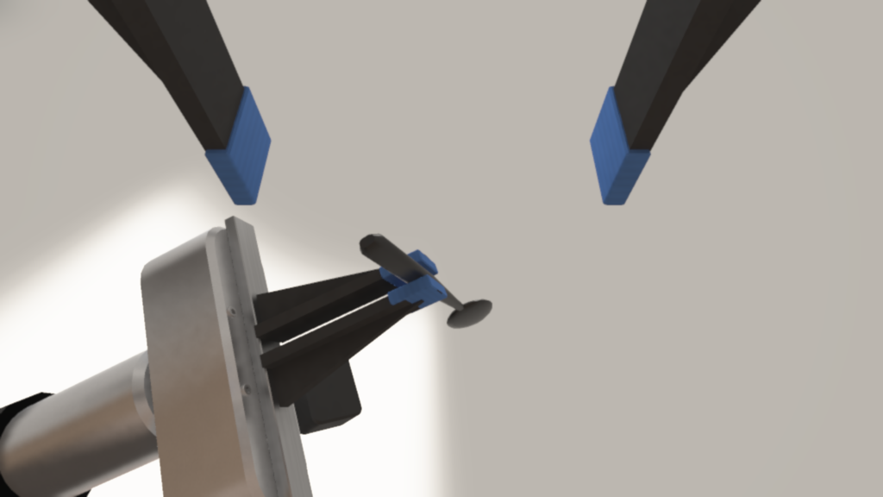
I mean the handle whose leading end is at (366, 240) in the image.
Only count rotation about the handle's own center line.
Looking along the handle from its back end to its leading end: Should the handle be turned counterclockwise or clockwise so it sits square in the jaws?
Counterclockwise
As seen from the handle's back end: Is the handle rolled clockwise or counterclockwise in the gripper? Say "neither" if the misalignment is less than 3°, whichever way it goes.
Clockwise
